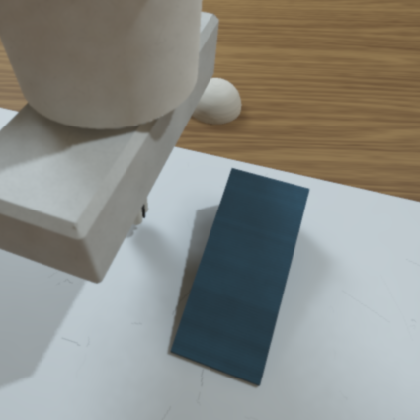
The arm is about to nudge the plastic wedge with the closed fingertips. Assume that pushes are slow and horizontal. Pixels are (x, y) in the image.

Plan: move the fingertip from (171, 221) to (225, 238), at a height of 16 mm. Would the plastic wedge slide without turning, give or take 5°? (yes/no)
yes
